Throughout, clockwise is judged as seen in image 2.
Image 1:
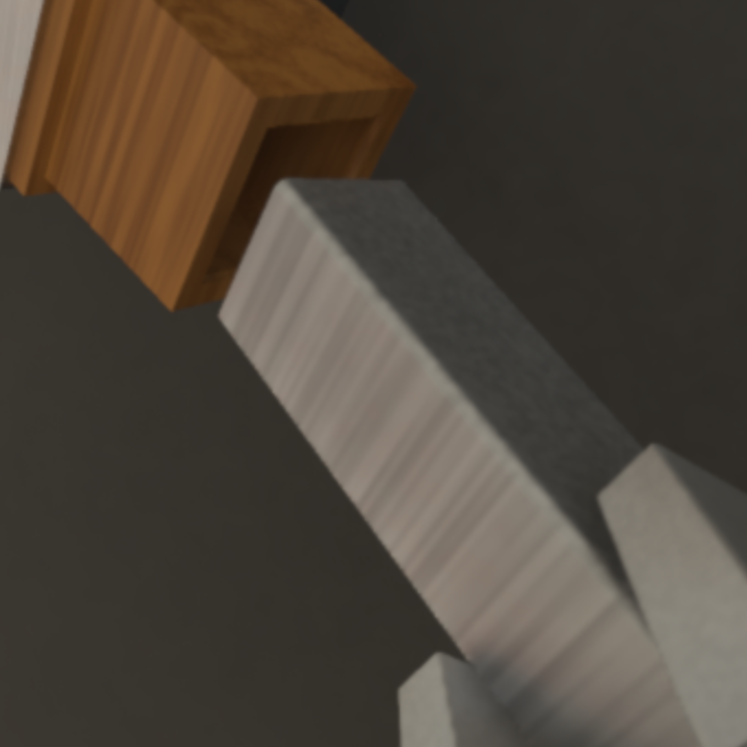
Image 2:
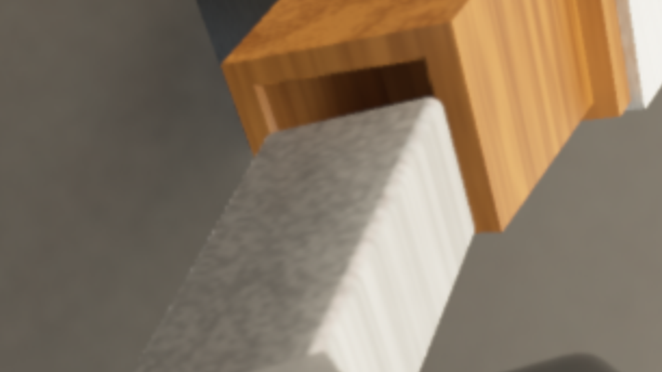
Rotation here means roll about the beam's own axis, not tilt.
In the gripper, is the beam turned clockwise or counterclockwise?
Counterclockwise
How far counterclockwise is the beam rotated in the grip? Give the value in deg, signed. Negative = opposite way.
11
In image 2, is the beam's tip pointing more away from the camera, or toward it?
Away
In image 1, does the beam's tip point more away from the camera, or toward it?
Away
